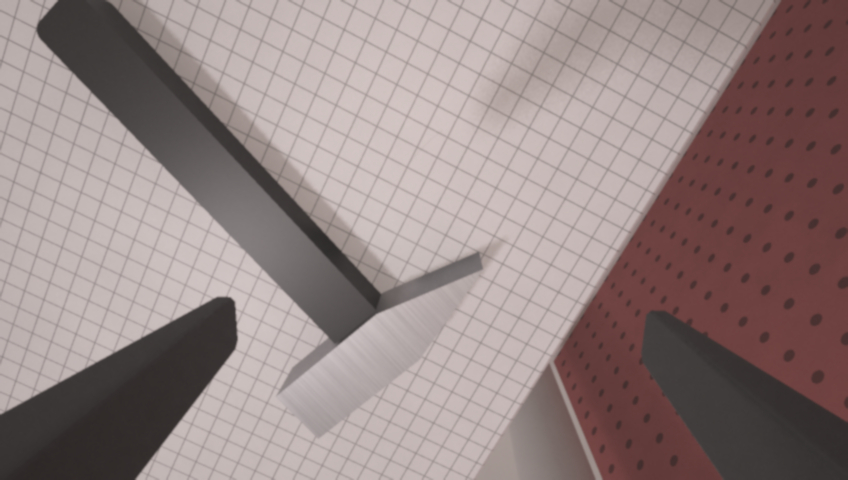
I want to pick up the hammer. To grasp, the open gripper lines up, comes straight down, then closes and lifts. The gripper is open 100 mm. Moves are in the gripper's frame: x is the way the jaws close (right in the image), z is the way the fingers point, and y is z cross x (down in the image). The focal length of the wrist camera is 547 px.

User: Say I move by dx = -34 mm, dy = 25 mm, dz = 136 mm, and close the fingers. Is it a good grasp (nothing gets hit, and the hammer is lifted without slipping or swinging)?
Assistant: No

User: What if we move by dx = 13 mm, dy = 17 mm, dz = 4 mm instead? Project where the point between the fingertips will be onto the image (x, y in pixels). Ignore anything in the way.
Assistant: (487, 382)

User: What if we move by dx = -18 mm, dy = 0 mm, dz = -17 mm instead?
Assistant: (355, 355)
